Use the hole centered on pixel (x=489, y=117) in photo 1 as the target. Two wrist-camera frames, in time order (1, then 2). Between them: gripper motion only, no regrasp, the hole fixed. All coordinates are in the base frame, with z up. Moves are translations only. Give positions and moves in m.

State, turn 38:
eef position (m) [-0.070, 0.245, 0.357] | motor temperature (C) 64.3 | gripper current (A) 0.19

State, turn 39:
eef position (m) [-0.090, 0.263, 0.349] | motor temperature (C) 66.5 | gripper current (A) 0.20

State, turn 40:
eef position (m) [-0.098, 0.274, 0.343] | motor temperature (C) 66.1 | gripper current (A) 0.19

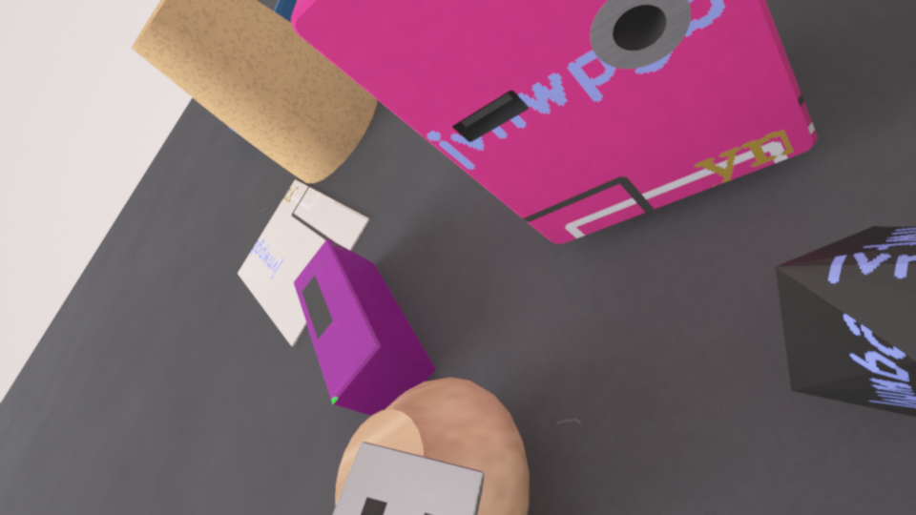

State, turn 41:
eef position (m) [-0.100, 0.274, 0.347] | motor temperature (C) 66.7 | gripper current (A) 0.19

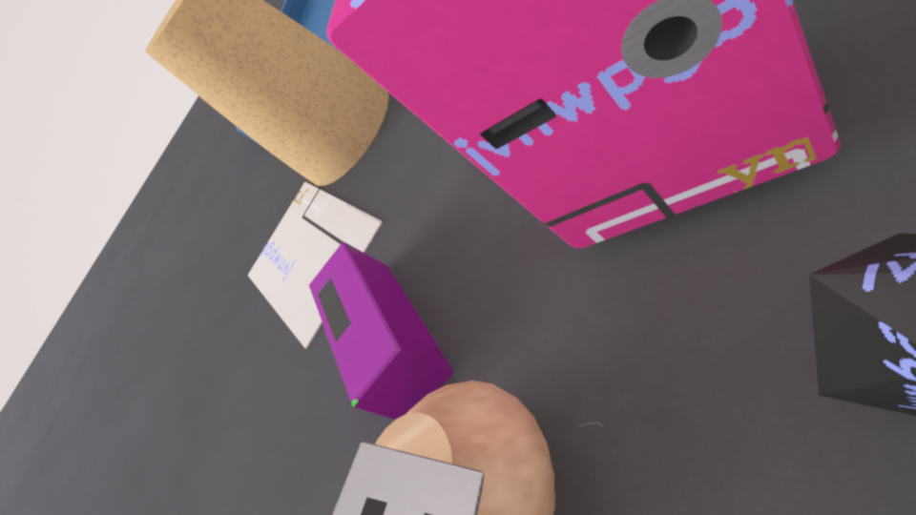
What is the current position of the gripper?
[-0.100, 0.274, 0.347]
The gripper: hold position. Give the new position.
[-0.100, 0.274, 0.347]
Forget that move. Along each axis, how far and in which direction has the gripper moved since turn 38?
[-0.030, 0.029, -0.010]
